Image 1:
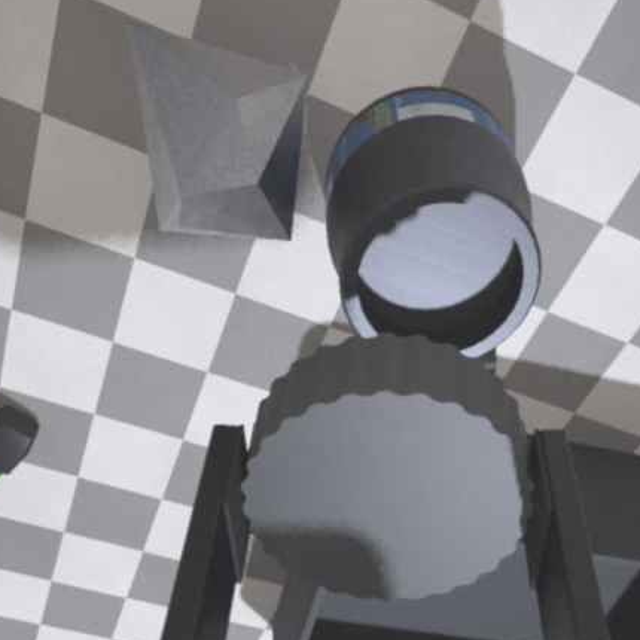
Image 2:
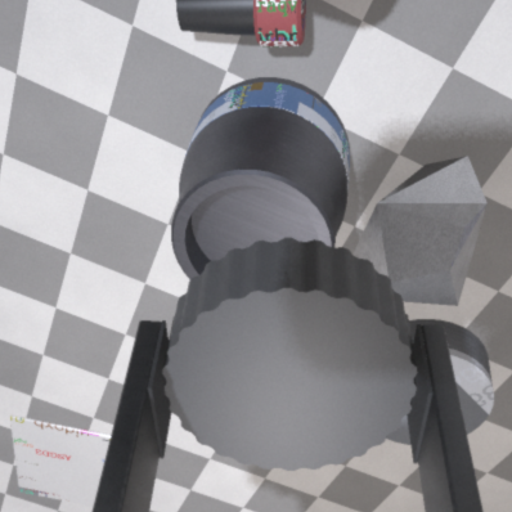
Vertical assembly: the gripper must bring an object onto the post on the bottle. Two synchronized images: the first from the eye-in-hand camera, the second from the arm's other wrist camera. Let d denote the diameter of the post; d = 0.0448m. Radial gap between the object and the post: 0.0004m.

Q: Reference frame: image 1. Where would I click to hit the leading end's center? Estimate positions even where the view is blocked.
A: x=388, y=449

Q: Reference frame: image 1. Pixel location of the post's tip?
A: x=440, y=284

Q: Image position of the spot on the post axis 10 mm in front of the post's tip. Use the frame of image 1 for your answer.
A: x=445, y=308

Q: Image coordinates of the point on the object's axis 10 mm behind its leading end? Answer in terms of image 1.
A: x=387, y=485

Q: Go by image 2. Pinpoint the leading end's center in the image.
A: x=290, y=339

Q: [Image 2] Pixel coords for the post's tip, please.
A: x=251, y=247

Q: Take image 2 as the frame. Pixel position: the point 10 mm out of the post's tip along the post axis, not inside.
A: x=247, y=269

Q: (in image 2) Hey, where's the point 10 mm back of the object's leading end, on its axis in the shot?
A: x=289, y=370

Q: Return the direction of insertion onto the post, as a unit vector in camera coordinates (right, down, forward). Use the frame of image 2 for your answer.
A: [0.11, -0.73, 0.68]

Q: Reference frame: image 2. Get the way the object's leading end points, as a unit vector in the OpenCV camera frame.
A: [0.04, -0.72, 0.69]

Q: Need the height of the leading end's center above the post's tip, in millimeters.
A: 45.5

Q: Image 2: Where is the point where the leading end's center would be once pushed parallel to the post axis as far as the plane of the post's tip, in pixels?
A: x=305, y=223

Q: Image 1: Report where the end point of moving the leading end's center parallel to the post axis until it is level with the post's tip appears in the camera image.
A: x=375, y=319

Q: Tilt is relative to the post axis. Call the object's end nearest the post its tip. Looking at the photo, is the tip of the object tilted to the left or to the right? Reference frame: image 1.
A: To the right.

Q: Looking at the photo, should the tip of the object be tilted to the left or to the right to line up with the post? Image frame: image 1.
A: To the left.

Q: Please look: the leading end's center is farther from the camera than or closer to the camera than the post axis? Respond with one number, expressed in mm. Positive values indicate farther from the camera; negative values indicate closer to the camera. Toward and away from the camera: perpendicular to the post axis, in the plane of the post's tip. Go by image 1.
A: +5.9

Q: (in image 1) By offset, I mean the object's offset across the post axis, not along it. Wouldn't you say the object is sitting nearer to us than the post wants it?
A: No

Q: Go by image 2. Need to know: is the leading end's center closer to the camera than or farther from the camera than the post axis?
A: Closer

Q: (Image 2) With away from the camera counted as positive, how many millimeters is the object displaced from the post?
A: -10.4 mm
